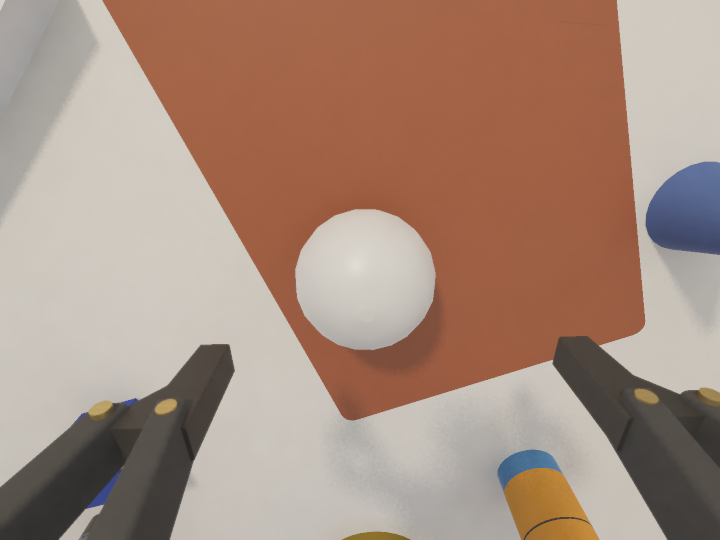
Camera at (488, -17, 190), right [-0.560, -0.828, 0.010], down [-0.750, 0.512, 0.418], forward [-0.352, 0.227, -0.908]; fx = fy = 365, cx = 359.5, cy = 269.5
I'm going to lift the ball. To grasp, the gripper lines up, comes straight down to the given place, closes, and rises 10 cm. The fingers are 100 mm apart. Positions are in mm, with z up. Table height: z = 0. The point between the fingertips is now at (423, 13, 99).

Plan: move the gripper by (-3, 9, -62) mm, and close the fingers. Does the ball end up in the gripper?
Yes

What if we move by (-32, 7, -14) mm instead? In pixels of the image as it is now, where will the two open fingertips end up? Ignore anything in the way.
(286, 400) and (550, 394)

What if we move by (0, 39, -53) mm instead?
(205, 323) and (419, 318)

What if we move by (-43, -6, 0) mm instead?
(330, 433) and (618, 426)
